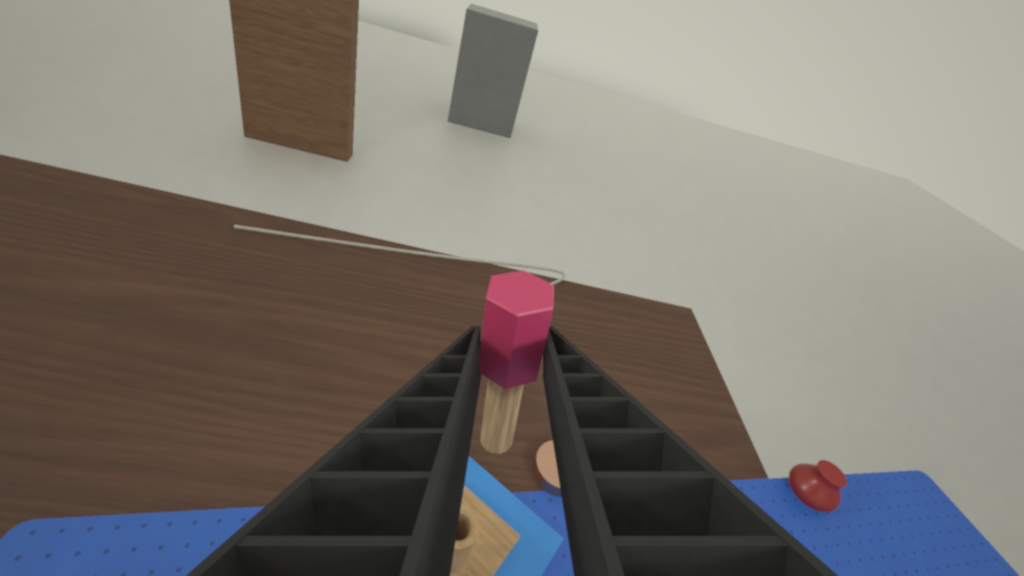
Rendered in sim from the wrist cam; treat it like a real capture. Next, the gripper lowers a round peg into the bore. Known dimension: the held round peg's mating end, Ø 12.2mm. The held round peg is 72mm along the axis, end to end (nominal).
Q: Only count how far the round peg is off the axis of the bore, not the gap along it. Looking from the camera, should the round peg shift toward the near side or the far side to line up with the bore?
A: Near side

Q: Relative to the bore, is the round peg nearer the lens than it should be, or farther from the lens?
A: Farther
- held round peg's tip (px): (496, 439)
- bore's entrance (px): (458, 525)
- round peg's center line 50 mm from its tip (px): (512, 345)
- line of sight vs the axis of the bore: 25°
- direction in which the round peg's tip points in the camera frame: [-0.12, 0.79, 0.60]
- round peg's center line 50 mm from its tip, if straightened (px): (533, 350)
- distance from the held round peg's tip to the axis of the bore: 3 mm
